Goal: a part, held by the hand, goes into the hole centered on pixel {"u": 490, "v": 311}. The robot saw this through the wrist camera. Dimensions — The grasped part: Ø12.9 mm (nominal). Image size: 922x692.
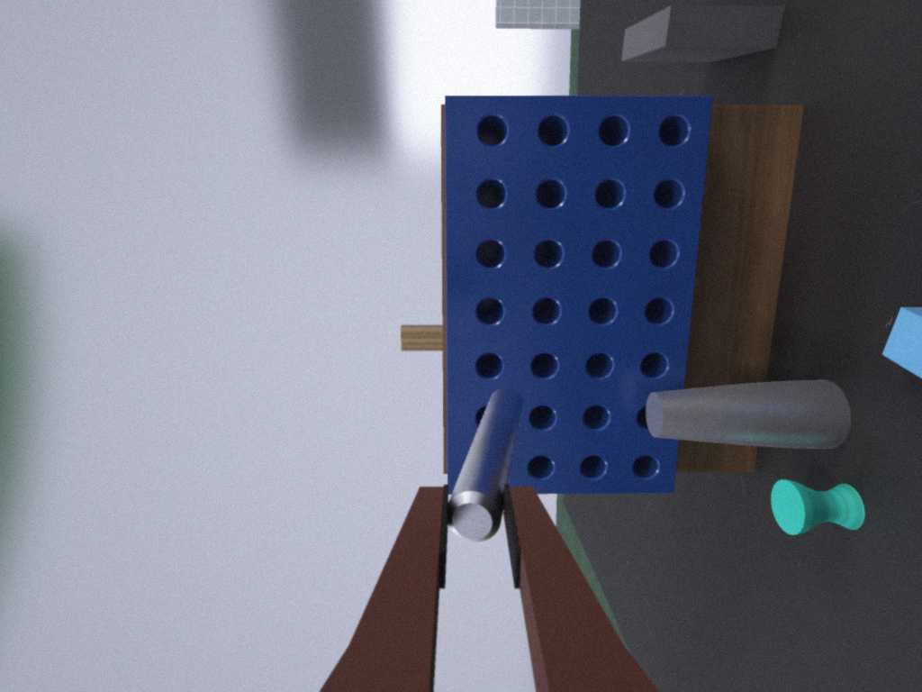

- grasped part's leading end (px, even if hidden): (506, 402)
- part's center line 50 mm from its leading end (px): (489, 461)
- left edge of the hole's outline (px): (477, 311)
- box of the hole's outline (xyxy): [477, 298, 503, 324]
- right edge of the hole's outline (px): (503, 311)
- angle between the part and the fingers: 11°
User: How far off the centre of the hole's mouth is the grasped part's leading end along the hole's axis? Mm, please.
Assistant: Hard to tell from nearly end-on: about 61 to 89 mm. A look from the side would settle it.
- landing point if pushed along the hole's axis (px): (491, 352)
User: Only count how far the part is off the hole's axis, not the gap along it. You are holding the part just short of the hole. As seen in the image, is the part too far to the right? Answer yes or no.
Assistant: Yes
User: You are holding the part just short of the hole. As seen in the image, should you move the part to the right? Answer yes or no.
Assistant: No
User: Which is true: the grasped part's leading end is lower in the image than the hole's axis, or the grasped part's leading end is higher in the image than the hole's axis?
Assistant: lower
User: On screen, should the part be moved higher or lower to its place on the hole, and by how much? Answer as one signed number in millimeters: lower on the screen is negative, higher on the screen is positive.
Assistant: +21.5 mm
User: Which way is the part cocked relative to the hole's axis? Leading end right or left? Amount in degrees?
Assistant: right, 11°
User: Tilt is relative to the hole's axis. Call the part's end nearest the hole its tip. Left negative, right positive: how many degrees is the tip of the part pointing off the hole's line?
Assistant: 11°
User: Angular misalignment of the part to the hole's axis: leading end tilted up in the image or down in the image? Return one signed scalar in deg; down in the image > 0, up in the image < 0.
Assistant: 0
